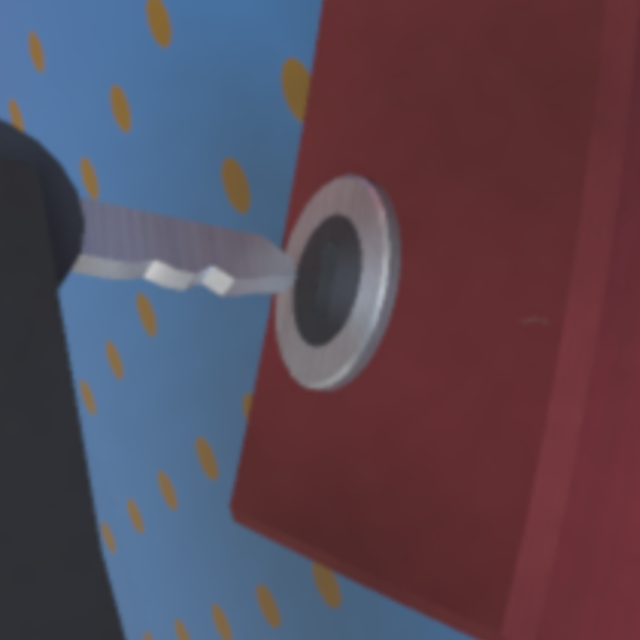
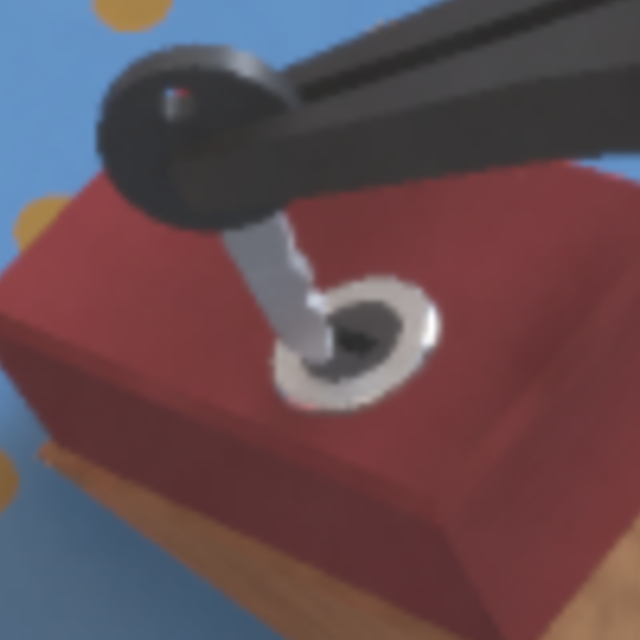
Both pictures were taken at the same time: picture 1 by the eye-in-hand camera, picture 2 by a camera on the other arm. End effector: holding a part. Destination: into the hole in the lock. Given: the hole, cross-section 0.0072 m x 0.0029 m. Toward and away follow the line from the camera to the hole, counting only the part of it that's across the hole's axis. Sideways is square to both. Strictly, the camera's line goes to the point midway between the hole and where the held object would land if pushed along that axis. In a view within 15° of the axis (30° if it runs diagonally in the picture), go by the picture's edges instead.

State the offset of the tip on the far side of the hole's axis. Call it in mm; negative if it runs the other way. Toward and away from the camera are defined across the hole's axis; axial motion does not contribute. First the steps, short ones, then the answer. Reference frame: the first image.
The first image: tip at (288, 276), hole at (326, 280)
The second image: tip at (324, 352), hole at (351, 341)
Let g be the gap along the axis, d the offset away from the first image's camera, and s the offset downward in the first image
s ≈ 0.3 mm
In the first image it looks 3.7 mm out along the axis: 0.88 g + 0.48 d = 3.7
In the second image it looks -3.4 mm across the axis (right is positive): -0.9 d + 0.44 s = -3.4
Solving: g = 2.1 mm, d = 3.9 mm
Answer: 3.9
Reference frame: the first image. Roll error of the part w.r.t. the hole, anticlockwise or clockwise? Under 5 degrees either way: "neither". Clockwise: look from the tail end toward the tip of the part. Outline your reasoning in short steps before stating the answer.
Across its tip, its midline runs from (287, 268) to (290, 284)
Matched to the hole, that would run from (290, 266) to (286, 287)
So it's rolled about 40° anticlockwise
Answer: anticlockwise
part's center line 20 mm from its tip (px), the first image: (98, 238)
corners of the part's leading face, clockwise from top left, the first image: (293, 260), (296, 276), (284, 292), (280, 276)
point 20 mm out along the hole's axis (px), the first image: (134, 242)
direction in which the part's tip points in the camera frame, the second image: [0.34, 0.56, 0.75]
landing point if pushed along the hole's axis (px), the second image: (331, 364)
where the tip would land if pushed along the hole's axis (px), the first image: (306, 280)
